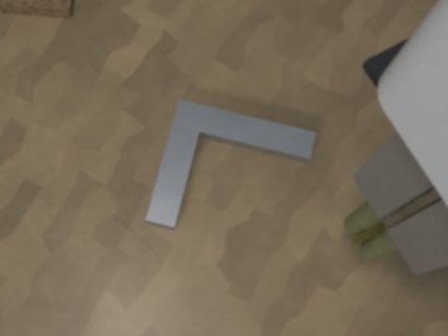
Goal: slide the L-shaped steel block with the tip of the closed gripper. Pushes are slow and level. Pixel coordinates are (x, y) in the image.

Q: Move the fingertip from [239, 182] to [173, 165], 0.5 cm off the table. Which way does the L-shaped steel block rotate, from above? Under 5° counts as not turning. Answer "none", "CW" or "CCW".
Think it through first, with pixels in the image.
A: In the image, it goes mostly left.
The center of mass is at [214, 150].
The push's line passes below the center of mass.
Pushing left, below the center of mass, turns it clockwise.
Answer: CW
